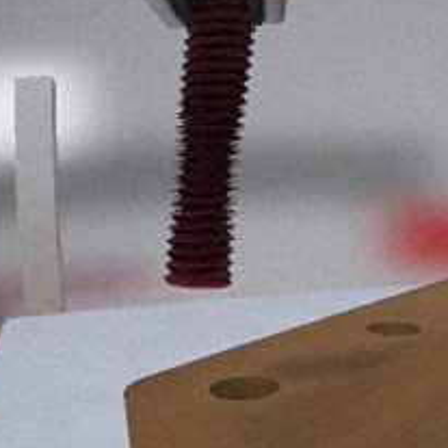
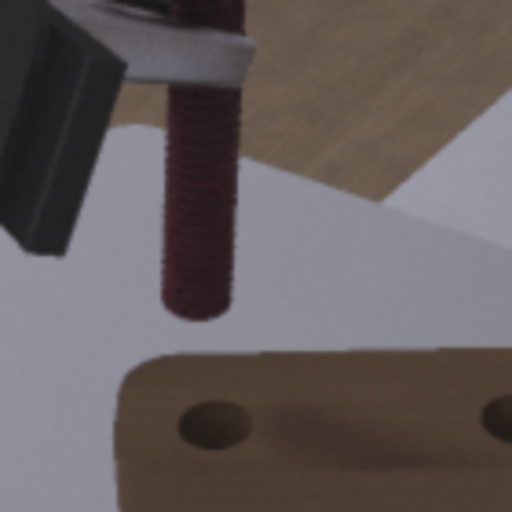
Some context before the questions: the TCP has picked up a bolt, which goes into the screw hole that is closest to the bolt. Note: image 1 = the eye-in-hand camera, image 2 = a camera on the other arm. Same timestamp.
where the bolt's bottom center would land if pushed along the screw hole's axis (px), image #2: [202, 394]
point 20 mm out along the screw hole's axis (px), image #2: [208, 314]
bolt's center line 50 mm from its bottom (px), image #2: [207, 25]
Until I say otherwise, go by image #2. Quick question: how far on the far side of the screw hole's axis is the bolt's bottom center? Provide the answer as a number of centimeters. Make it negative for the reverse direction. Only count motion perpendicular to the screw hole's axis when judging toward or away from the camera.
0.79
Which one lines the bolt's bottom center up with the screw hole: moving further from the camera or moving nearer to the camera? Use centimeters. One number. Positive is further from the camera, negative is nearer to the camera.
-0.79
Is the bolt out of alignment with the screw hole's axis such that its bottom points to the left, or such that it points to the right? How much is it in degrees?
left, 5°
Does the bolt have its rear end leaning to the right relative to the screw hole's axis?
yes
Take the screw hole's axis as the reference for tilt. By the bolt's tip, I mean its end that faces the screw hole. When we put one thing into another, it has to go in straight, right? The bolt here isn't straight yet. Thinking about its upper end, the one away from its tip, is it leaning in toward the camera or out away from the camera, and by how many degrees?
In toward the camera, 3 degrees.
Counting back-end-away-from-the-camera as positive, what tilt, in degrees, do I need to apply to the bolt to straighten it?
3 degrees
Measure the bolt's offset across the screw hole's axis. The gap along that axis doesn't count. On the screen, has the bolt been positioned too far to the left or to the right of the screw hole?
It has been positioned too far to the left.
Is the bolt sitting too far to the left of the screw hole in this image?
Yes
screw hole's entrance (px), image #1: [244, 387]
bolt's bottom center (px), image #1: [198, 283]
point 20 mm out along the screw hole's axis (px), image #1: [240, 270]
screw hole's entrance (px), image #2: [215, 424]
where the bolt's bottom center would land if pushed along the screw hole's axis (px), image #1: [203, 382]
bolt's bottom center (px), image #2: [196, 300]
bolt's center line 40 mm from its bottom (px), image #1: [219, 45]
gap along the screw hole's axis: 1.75 cm
